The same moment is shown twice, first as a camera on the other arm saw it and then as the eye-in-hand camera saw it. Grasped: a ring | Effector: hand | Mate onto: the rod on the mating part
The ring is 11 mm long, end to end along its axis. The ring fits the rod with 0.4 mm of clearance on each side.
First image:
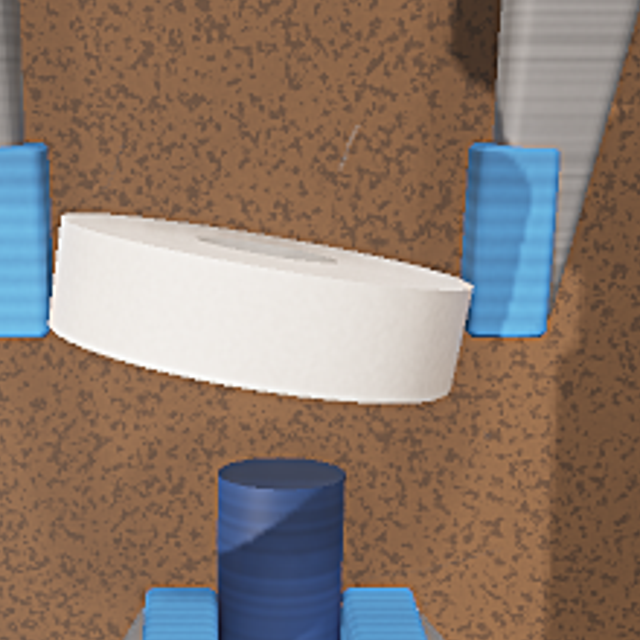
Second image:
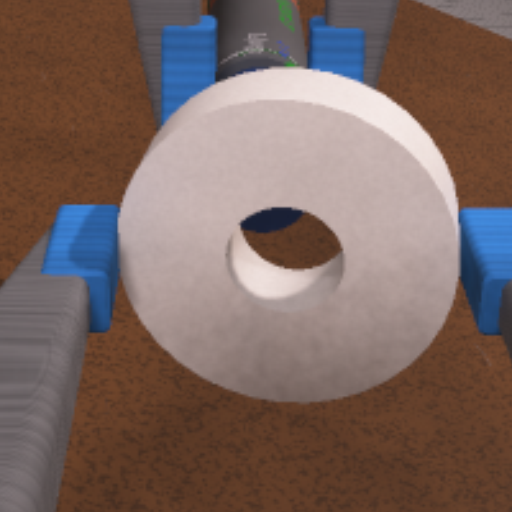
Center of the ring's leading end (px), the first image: (249, 354)
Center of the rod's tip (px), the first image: (281, 472)
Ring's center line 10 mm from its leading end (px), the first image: (265, 261)
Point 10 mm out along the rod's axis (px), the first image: (283, 385)
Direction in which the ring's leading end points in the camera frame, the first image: [-0.16, 0.93, 0.33]
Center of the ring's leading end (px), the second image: (294, 220)
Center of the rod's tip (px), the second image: (263, 188)
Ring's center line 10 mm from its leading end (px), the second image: (286, 255)
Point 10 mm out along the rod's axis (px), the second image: (265, 218)
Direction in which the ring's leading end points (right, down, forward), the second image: [0.13, -0.45, 0.88]
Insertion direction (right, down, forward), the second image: [-0.03, -0.45, 0.89]
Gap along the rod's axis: 13.8 mm
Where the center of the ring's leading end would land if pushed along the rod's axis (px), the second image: (290, 178)
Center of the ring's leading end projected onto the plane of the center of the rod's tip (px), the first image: (248, 476)

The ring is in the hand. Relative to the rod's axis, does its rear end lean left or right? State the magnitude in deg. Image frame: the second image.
9.2° left

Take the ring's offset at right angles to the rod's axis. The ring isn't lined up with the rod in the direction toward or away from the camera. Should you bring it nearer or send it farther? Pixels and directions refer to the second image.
Farther

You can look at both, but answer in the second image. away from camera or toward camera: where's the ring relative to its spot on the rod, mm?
toward camera, 1.3 mm

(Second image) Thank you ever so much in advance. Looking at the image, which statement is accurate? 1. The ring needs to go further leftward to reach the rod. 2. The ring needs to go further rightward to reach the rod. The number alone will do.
1

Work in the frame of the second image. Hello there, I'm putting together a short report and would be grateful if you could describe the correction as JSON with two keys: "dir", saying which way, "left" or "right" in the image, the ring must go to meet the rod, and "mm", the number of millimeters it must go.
{"dir": "left", "mm": 4.0}

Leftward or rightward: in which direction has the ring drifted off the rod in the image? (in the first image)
Leftward

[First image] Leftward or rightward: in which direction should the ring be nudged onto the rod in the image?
Rightward
